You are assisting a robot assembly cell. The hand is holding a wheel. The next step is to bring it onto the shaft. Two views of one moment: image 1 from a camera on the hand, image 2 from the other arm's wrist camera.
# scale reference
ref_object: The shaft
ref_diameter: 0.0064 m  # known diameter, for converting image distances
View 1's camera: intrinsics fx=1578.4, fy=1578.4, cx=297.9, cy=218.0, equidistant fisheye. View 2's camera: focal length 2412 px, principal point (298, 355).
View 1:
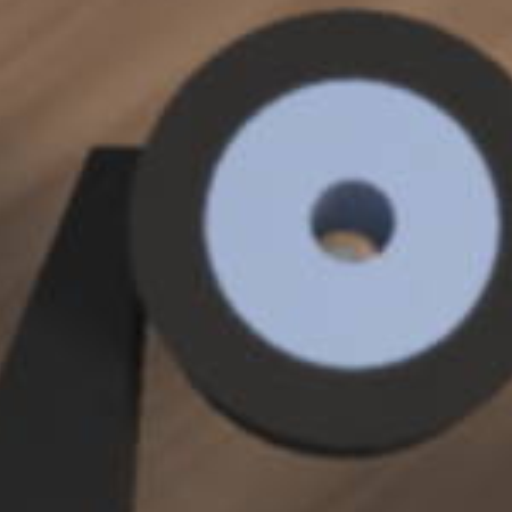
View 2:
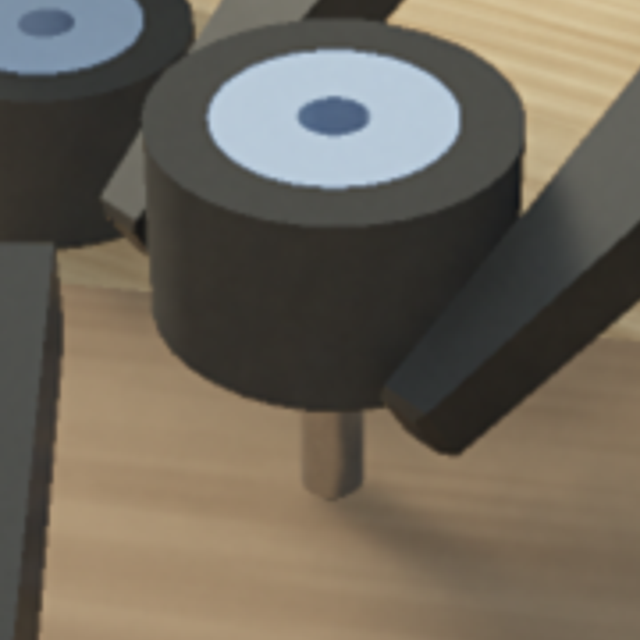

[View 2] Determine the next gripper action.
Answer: It's lined up and straight, so slide it straight on.
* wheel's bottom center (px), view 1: (344, 267)
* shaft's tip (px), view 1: (344, 268)
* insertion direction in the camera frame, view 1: [0.00, 0.20, 0.98]
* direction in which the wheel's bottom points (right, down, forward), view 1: [0.00, 0.20, 0.98]
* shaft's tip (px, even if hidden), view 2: (333, 304)
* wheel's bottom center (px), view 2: (333, 303)
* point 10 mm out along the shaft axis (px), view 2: (333, 218)
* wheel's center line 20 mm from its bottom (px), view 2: (334, 125)
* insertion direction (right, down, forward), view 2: [0.00, 0.79, 0.61]
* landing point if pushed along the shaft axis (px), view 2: (333, 304)
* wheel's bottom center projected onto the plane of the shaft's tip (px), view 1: (344, 268)
